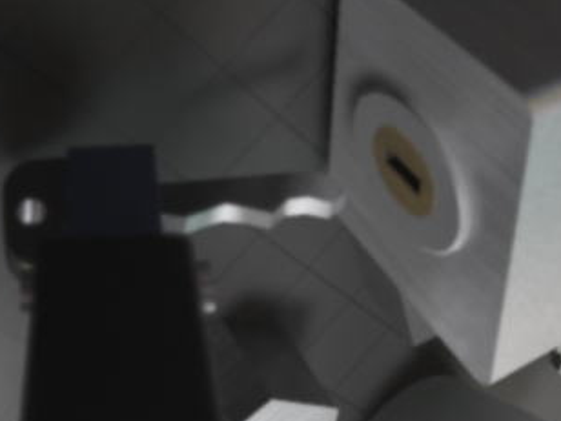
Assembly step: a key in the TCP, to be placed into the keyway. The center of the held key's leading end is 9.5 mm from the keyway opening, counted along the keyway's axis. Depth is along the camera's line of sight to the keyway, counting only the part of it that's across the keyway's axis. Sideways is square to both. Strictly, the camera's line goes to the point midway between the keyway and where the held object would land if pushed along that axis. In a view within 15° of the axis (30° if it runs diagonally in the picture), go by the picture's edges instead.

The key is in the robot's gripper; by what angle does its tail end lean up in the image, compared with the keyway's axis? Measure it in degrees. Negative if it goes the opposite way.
+15
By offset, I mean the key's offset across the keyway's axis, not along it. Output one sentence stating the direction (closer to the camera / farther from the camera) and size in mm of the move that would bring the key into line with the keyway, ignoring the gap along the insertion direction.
Move it 3.0 mm closer to the camera.
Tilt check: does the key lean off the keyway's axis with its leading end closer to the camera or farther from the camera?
closer
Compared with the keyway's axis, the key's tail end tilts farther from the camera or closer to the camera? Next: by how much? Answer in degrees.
4° farther
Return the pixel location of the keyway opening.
(402, 170)
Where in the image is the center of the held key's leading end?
(341, 194)
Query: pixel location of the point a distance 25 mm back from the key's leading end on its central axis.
(179, 209)
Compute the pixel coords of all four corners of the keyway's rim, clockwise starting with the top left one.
(386, 145), (421, 180), (419, 197), (384, 160)
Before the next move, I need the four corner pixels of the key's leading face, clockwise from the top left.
(340, 181), (346, 192), (343, 207), (337, 196)
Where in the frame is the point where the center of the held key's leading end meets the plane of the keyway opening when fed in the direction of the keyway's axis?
(392, 172)
